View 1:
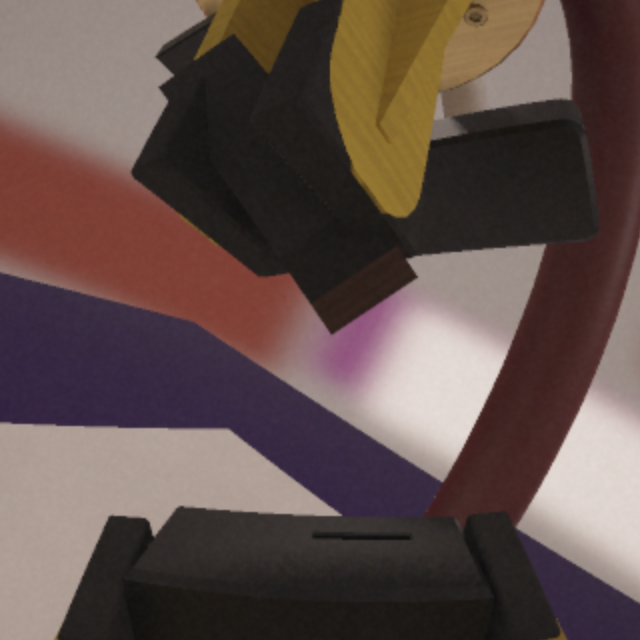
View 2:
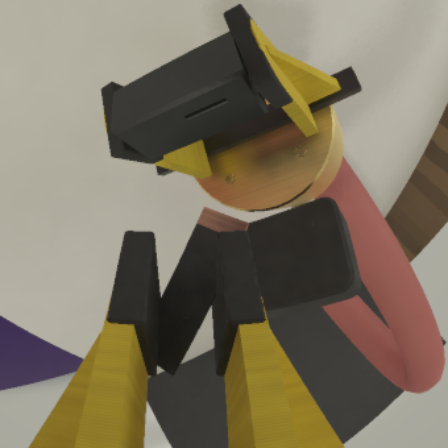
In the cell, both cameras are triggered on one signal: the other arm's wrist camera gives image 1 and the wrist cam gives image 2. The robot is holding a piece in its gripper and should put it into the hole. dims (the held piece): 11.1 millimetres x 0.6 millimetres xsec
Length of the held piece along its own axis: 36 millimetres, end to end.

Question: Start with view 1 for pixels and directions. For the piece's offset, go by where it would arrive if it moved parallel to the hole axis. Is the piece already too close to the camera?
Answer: Yes
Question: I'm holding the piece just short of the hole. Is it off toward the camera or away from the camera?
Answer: It's off toward the camera.
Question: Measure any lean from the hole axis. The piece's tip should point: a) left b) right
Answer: a
